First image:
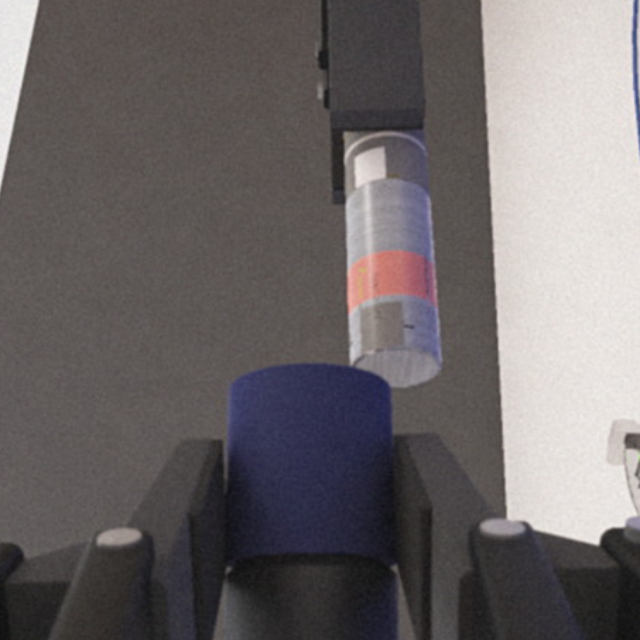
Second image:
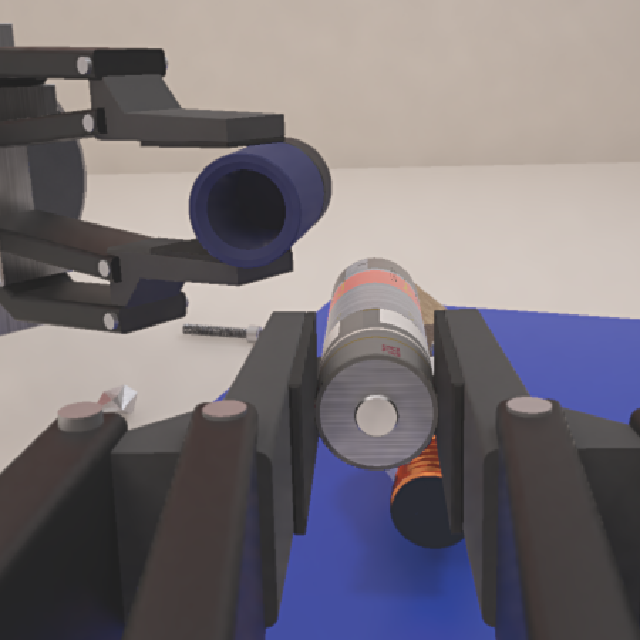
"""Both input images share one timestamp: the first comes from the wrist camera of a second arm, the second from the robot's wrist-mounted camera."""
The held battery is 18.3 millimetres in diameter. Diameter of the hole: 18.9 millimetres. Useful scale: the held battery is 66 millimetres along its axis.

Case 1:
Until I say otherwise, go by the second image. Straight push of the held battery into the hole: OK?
No. Tilt the held battery's tail end 7.7° left, pivoting on its tip. Shift the held battery 32.2 mm left and 15.6 mm toward the top of the picture. Then push it straight in.
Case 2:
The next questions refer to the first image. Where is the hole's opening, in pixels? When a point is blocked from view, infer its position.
(309, 389)
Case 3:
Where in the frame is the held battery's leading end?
(395, 369)
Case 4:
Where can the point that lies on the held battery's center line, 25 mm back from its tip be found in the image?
(390, 264)
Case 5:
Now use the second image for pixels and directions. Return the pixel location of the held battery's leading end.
(374, 299)
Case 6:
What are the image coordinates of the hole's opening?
(243, 211)
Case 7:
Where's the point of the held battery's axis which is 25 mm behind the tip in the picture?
(375, 333)
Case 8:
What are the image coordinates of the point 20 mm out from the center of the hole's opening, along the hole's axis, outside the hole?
(218, 227)
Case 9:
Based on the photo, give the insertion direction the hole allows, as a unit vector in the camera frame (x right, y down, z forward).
[0.16, -0.23, 0.96]
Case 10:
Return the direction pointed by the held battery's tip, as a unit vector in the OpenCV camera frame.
[0.02, -0.23, 0.97]
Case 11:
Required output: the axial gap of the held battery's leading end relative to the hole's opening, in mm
14.3
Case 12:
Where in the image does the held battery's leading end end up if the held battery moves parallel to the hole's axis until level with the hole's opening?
(382, 283)
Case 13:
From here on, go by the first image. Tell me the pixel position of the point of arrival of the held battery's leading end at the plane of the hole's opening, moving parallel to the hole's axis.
(398, 438)
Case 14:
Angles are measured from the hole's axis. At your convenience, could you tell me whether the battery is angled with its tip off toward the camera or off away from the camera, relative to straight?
Toward
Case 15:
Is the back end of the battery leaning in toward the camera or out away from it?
away
